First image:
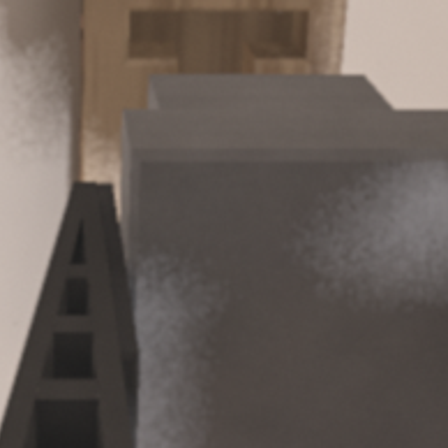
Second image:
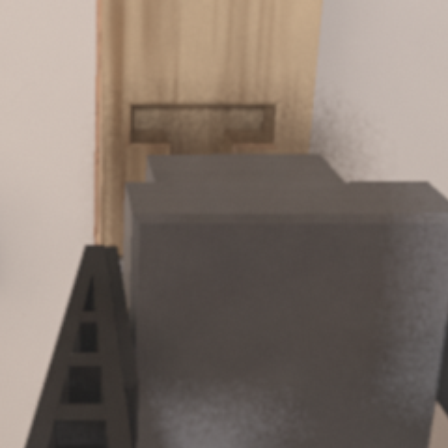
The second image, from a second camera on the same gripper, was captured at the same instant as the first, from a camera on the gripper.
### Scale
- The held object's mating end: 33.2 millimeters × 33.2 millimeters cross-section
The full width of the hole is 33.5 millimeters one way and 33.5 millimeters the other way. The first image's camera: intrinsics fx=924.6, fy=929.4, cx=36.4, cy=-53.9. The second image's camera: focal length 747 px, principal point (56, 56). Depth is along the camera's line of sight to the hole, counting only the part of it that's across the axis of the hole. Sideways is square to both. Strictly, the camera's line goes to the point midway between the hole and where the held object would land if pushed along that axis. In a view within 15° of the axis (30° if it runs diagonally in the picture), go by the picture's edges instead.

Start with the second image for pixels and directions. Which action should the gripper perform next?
It's lined up and straight, so push it straight in.
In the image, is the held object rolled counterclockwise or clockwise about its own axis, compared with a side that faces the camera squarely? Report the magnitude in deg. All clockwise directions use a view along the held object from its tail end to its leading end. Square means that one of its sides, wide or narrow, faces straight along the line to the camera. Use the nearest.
clockwise, 25°
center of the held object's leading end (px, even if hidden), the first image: (248, 168)
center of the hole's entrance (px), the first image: (216, 96)
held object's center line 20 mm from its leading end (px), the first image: (280, 238)
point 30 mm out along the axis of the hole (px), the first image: (251, 174)
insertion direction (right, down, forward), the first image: [0.00, -0.25, 0.97]
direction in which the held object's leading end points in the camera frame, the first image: [0.00, -0.25, 0.97]
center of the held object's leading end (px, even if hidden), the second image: (227, 230)
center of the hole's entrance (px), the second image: (201, 173)
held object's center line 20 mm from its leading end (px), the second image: (253, 286)
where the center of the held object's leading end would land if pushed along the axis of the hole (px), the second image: (201, 173)
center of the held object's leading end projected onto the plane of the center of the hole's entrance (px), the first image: (216, 96)
